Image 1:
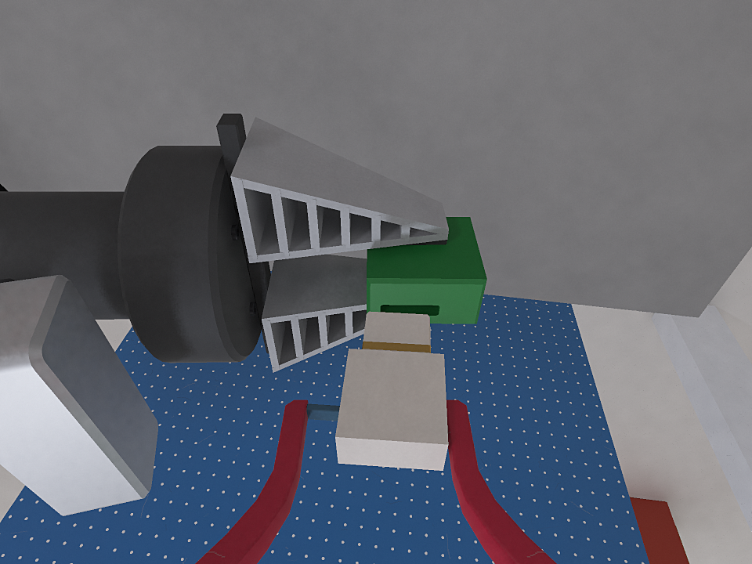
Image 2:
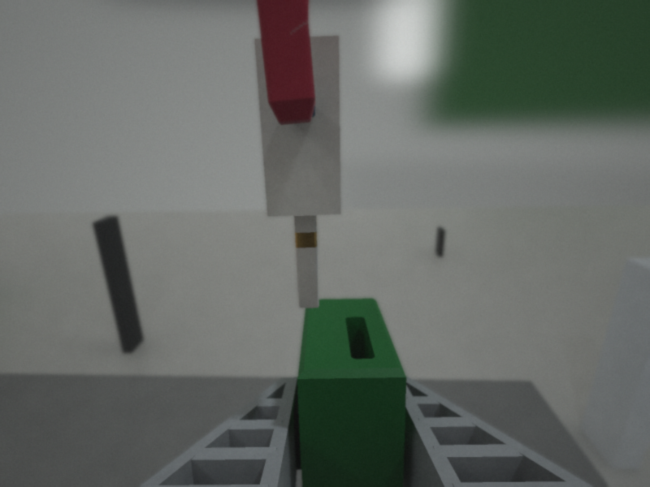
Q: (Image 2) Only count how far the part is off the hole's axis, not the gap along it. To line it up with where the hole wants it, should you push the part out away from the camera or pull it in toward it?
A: Push out
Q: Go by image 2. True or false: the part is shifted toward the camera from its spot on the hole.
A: True
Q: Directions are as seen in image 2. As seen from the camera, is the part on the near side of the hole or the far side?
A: near
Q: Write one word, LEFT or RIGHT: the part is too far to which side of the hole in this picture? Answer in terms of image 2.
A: LEFT
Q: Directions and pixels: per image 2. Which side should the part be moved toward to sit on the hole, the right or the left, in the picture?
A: right
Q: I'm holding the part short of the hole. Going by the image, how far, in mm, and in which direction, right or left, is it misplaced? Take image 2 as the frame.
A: 10.1 mm, left
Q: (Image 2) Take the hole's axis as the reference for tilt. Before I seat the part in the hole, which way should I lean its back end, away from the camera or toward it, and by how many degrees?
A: Away from the camera, by 4 degrees.
